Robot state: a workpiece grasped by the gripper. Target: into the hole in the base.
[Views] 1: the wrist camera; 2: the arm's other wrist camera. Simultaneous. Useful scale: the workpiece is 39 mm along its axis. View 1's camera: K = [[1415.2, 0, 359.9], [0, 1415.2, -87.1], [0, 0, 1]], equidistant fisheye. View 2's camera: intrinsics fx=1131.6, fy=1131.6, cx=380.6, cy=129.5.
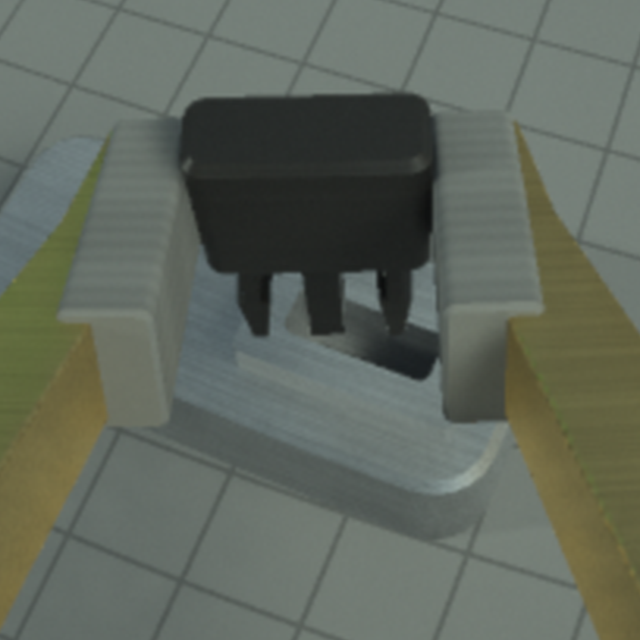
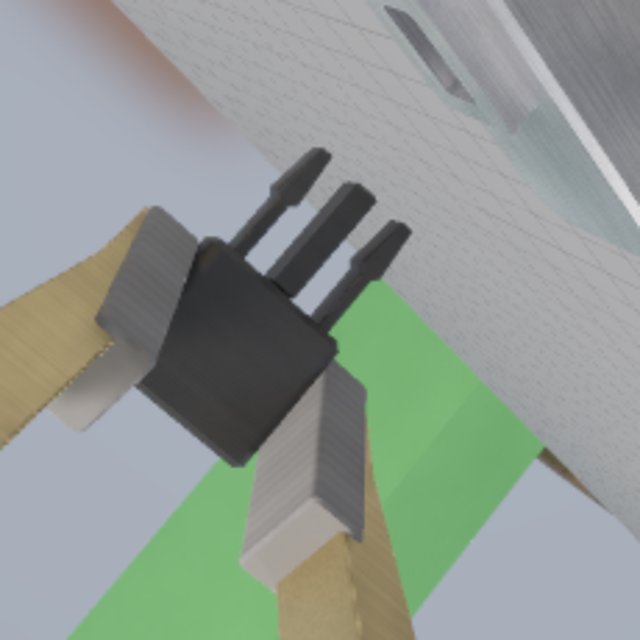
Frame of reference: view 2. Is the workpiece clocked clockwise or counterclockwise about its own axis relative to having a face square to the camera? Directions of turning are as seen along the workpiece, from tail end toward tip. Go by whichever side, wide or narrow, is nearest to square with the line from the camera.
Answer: clockwise
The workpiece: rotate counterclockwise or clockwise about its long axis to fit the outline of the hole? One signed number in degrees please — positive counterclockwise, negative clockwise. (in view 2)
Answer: -23.8
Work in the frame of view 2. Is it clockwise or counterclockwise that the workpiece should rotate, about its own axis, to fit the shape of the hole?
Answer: clockwise
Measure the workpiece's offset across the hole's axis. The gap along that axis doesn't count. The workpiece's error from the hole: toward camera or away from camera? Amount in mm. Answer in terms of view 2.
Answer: Toward camera, 6.9 mm.
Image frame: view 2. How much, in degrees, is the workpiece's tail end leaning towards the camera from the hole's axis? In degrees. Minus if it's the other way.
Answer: 0.3
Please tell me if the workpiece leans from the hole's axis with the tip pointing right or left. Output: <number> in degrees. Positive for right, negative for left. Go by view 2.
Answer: -0.2
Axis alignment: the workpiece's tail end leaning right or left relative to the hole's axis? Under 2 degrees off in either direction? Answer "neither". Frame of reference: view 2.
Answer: neither
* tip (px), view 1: (328, 313)
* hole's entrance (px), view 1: (363, 333)
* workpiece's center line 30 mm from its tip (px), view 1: (311, 178)
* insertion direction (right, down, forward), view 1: [0.03, 0.67, 0.74]
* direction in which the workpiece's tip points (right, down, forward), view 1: [0.04, 0.67, 0.74]
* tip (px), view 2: (362, 189)
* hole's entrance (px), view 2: (430, 56)
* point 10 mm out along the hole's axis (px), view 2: (386, 106)
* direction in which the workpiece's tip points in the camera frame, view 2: [0.64, -0.74, 0.21]
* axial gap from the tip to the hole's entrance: 22.5 mm
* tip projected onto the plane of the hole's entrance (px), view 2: (466, 69)
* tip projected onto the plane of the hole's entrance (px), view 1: (338, 389)
